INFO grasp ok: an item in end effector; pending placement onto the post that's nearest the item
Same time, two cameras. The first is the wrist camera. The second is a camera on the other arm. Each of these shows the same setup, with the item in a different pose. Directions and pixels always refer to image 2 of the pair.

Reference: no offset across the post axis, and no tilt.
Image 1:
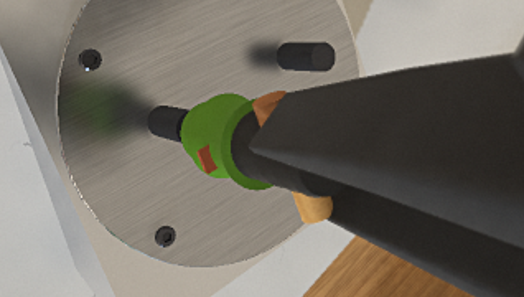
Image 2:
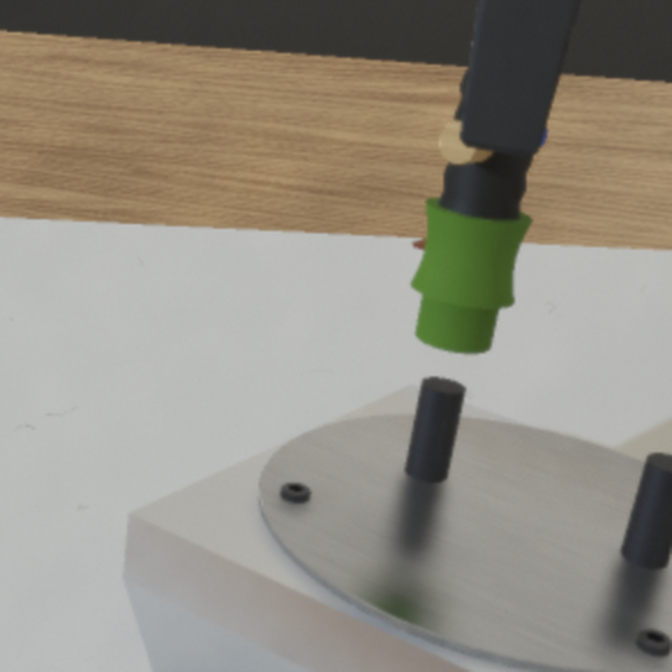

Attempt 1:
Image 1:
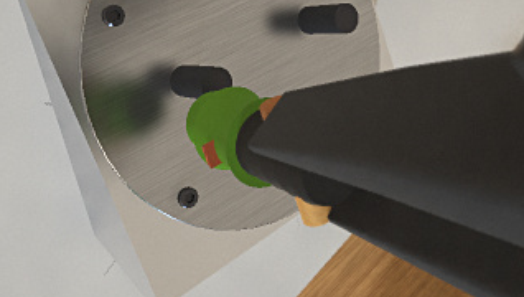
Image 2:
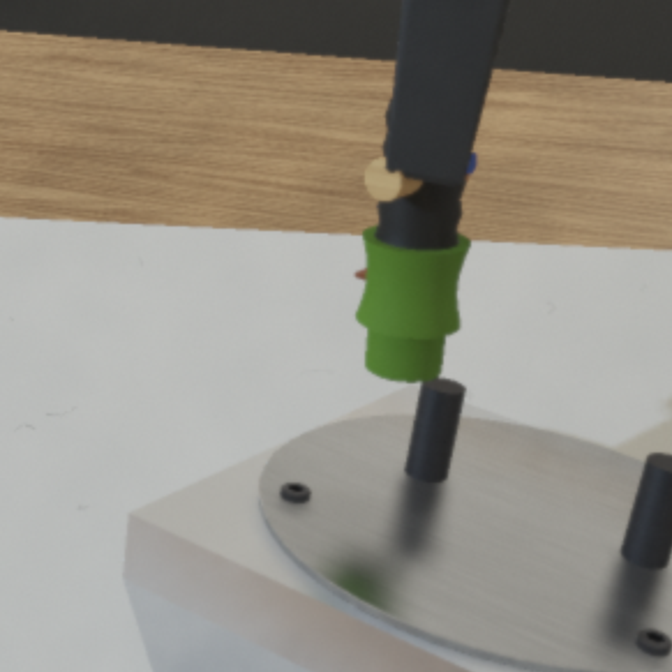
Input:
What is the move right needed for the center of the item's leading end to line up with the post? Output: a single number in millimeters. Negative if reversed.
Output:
9.6
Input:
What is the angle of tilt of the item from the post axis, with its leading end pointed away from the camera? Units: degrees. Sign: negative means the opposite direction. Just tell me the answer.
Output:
4
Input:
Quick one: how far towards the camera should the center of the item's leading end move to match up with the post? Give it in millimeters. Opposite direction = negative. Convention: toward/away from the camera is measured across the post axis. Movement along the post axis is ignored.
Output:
-4.6
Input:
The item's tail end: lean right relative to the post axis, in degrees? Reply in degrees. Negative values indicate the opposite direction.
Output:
-4
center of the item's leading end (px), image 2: (403, 368)
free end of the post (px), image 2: (443, 385)

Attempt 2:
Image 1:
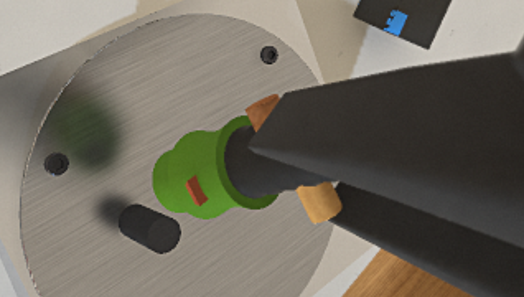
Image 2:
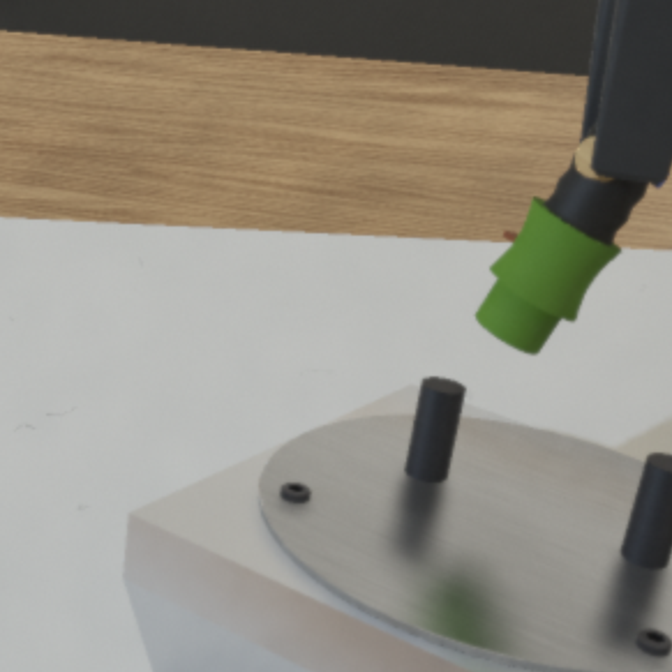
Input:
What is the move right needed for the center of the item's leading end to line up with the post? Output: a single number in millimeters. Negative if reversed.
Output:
-11.5
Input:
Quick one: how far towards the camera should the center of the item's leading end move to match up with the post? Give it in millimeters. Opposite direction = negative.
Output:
12.6
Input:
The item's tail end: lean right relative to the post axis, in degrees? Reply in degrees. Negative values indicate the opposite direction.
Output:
20
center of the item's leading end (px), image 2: (506, 334)
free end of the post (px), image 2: (443, 385)
